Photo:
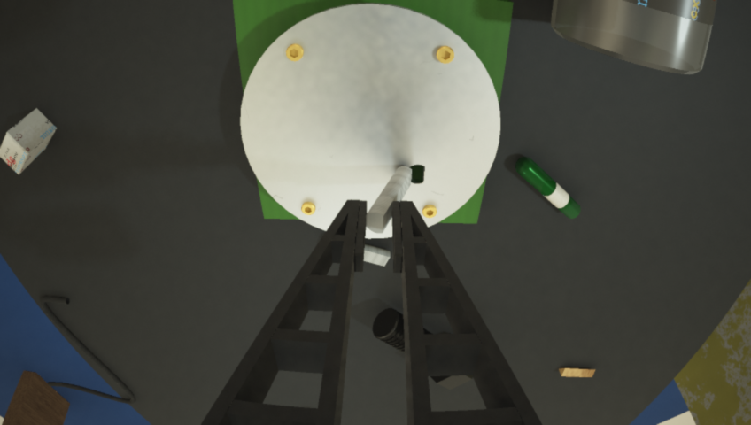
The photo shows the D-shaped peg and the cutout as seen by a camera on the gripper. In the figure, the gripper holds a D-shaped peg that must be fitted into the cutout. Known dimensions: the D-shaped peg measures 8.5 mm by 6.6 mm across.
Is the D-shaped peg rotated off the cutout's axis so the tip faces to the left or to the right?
right

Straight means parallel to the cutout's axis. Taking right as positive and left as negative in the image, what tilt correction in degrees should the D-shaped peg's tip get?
-19°

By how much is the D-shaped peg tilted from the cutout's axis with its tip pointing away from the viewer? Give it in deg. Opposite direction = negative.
+4

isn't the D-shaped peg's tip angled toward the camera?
no

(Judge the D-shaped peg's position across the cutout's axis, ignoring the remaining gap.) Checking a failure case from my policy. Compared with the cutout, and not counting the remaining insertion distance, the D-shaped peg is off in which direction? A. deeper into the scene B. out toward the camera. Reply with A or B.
B

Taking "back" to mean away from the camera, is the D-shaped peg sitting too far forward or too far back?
too far forward

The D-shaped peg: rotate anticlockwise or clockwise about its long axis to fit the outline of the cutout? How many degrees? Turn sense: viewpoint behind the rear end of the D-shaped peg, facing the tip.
0°

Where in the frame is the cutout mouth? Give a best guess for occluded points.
[417, 174]

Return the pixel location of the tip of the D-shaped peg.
[405, 176]

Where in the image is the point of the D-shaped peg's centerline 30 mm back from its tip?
[378, 220]

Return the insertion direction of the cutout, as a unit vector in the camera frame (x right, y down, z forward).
[0.02, -0.61, 0.79]

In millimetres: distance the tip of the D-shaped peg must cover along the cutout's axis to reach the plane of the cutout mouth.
1.6 mm

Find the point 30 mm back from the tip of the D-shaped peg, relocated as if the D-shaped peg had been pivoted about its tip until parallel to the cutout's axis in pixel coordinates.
[408, 224]

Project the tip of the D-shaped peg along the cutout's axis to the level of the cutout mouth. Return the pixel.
[405, 173]
